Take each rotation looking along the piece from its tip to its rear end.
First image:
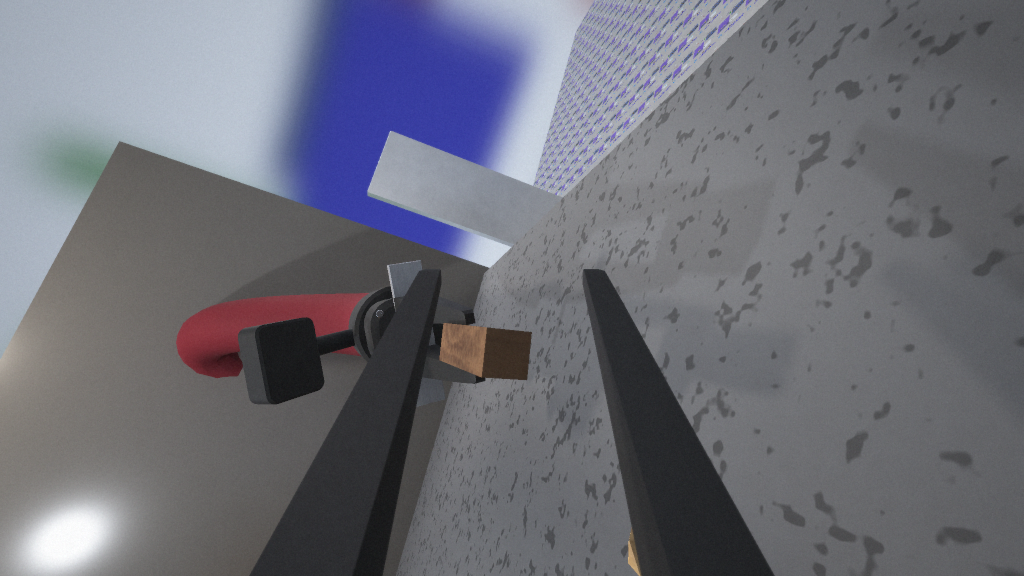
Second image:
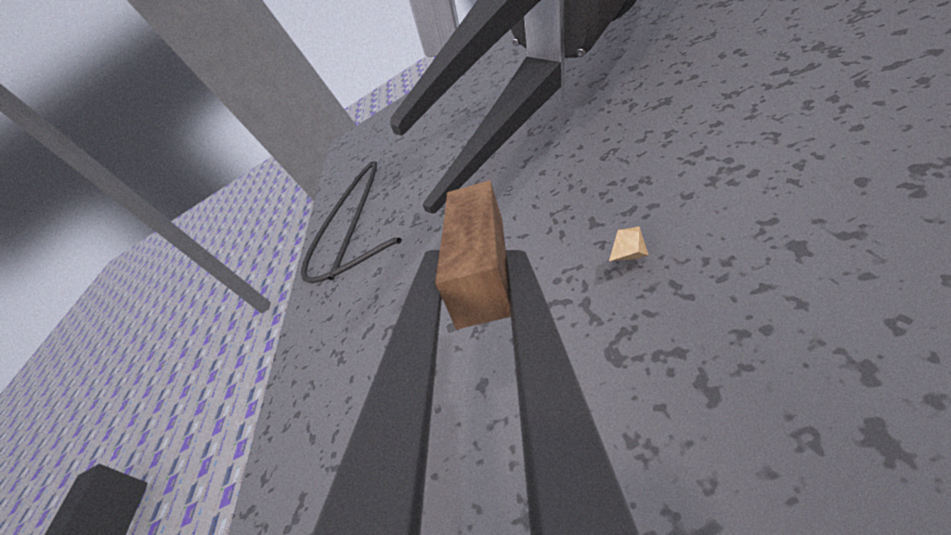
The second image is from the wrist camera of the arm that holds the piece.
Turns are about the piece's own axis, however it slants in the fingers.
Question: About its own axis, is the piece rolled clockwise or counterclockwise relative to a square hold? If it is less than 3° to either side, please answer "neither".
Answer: clockwise
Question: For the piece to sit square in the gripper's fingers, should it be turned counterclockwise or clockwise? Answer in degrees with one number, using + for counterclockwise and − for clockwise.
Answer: 17
